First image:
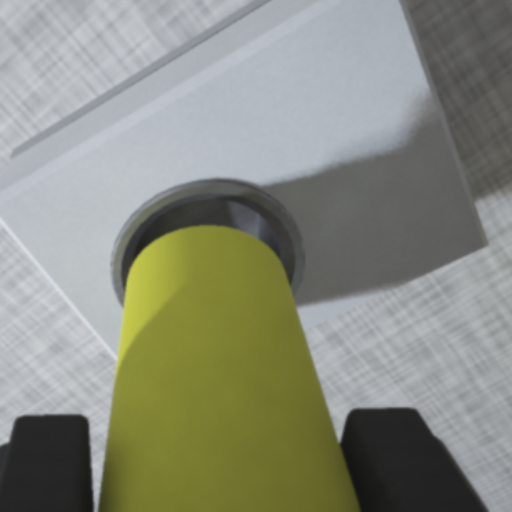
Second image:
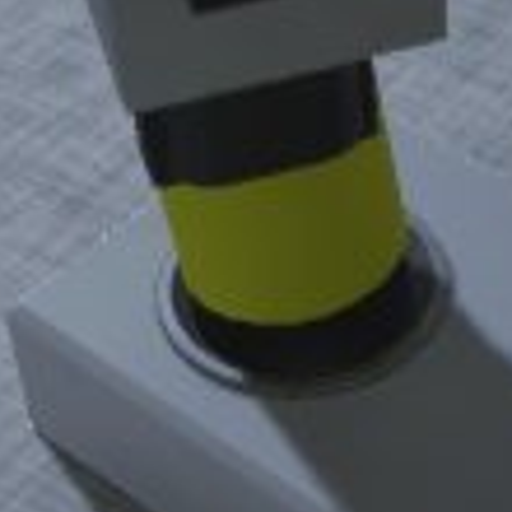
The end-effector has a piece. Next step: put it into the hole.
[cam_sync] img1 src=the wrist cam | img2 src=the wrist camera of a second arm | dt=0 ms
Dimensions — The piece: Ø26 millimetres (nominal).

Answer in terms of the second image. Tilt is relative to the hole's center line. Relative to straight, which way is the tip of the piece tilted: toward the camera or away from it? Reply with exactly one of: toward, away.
toward
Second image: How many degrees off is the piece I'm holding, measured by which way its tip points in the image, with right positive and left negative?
6°
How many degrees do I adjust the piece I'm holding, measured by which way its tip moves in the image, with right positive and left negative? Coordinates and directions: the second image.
-6°
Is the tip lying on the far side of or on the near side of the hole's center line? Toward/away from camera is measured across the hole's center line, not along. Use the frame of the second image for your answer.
Far side
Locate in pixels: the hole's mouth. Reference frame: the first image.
(208, 272)
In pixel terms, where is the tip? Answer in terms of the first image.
(205, 283)
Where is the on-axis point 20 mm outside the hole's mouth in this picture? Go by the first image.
(230, 356)
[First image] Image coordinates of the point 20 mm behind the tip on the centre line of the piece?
(213, 384)
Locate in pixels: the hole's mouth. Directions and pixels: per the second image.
(302, 281)
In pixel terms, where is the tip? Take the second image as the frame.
(296, 257)
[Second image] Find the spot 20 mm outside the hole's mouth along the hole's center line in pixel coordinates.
(288, 150)
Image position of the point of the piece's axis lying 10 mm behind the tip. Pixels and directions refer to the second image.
(279, 190)
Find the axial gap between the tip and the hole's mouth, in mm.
3.1 mm
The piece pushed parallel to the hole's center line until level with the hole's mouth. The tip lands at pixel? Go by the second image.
(298, 276)
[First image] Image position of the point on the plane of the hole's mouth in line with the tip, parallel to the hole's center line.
(202, 273)
